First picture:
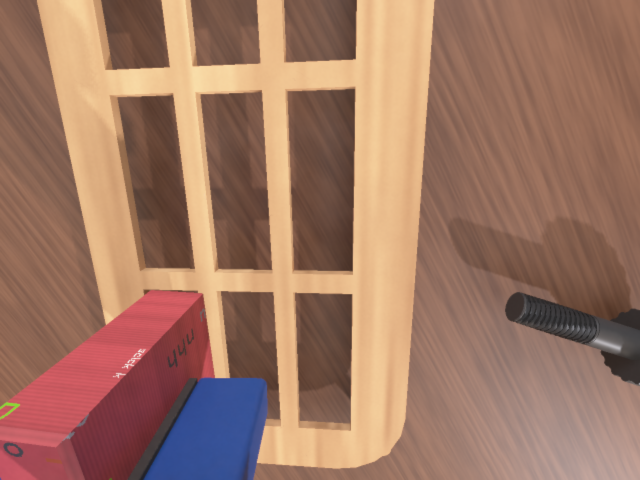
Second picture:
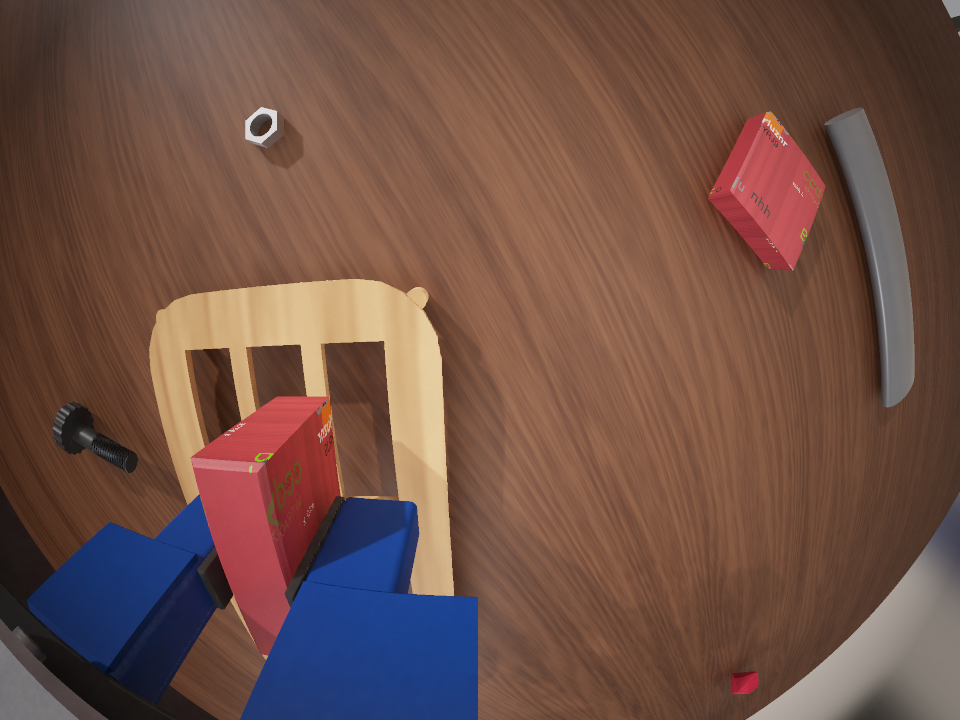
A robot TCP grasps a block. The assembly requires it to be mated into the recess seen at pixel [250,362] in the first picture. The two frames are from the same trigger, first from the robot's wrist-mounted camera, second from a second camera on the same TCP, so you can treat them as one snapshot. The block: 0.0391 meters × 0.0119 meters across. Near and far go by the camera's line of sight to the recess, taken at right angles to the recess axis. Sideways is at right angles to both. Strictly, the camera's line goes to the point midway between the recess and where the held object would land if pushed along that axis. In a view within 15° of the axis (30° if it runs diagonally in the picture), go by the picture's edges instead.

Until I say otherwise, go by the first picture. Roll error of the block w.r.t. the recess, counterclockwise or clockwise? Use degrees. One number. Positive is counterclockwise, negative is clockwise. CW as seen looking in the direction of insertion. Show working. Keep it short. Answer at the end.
Across its leading end, its midline runs from (172, 360) to (211, 364)
Matched to the recess, that would run from (172, 361) to (211, 364)
So it's rolled about 1° clockwise
=> -1
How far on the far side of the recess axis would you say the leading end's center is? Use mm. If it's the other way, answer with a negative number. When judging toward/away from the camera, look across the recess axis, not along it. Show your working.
The first picture: leading end at (191, 362), recess at (250, 362)
The second picture: leading end at (314, 479), recess at (284, 428)
Let g be the gap along the axis, d the offset away from the first picture's camera, and s the offset to the right in the first picture
s ≈ -12.9 mm
In the first picture it looks 5.4 mm out along the axis: 0.62 g + 0.78 d + 0.08 s = 5.4
In the second picture it looks 3.8 mm out along the axis: 0.55 g - 0.8 d + 0.24 s = 3.8
Solving: g = 11.4 mm, d = -0.8 mm
=> -0.8
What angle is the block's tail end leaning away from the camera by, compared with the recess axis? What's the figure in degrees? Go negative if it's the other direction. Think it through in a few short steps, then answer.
If it were straight, the block would be seen about 43° from end-on
It's seen about 48° from end-on
Its tail end leans 48 - 43 = 5° away from the camera, so its leading end points toward the camera
=> 5
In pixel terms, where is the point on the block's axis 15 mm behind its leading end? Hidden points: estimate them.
(154, 414)
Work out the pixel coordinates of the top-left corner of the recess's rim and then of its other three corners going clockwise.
(216, 290), (273, 292), (281, 426), (230, 423)
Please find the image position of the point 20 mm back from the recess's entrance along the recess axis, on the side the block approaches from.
(224, 418)
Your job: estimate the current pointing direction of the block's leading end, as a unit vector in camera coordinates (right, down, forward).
[0.13, -0.35, 0.93]
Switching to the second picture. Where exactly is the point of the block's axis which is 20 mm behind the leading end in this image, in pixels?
(287, 526)
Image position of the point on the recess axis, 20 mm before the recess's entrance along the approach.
(250, 466)
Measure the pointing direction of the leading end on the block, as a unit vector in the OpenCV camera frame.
[-0.12, -0.15, 0.98]
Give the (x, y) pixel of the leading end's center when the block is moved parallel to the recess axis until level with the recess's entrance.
(327, 456)
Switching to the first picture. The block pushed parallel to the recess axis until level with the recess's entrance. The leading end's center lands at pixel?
(210, 337)
